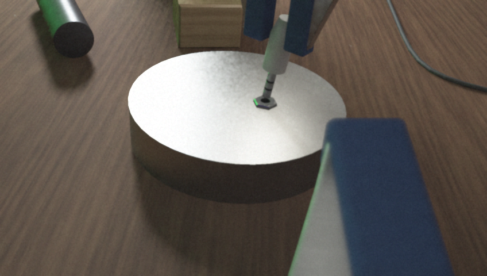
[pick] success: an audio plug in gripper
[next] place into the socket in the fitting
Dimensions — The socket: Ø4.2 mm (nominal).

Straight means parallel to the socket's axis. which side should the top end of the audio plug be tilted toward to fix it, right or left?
left
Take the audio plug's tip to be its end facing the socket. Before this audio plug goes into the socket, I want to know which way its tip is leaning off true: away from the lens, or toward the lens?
Away from the lens
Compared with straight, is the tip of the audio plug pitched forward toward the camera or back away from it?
The tip is pitched back away from the camera.
